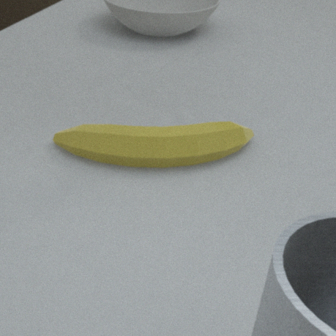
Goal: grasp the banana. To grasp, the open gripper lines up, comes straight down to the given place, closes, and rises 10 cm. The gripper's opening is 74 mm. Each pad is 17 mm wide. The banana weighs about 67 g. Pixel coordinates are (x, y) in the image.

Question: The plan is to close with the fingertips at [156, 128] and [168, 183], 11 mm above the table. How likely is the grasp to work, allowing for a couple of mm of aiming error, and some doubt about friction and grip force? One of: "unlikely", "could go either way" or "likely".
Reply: could go either way
